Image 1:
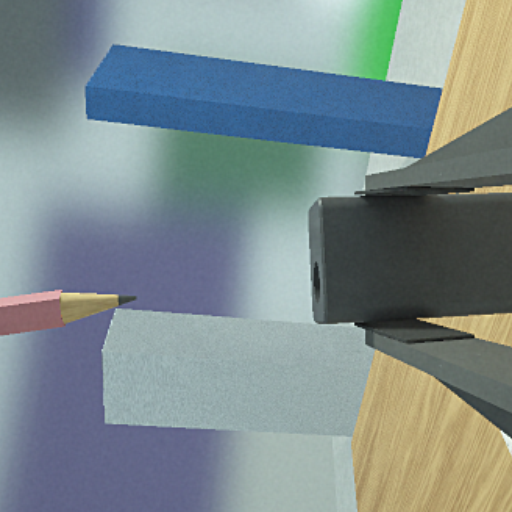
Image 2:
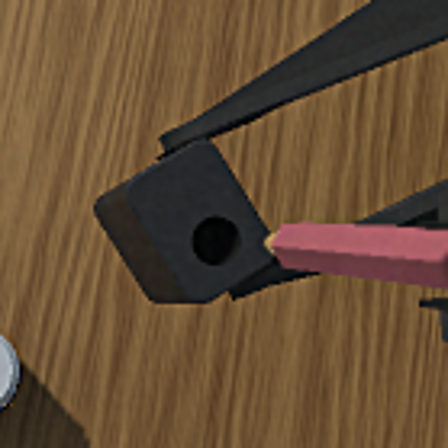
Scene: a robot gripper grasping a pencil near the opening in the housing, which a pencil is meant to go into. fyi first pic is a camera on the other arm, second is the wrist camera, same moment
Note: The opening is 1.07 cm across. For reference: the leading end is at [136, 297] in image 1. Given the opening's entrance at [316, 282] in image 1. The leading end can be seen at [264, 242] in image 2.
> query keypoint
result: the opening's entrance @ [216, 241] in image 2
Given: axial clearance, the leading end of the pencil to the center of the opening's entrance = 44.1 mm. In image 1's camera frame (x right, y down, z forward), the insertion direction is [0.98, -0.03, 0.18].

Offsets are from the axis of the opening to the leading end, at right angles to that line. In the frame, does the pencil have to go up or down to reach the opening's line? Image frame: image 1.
It has to go up in the frame.
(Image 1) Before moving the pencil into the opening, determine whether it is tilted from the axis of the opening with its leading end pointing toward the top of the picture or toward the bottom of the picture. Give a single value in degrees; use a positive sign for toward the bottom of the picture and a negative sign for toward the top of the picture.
-5
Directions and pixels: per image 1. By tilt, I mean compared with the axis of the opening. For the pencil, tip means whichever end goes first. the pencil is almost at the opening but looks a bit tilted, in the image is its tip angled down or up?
its tip is angled up.
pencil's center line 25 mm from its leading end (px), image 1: [26, 313]
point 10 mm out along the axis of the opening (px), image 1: [277, 284]
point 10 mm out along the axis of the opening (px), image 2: [226, 239]
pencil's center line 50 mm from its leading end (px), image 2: [369, 251]
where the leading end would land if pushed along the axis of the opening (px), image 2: [214, 250]
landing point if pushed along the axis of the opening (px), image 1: [316, 288]
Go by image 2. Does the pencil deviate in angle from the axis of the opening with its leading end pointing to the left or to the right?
left
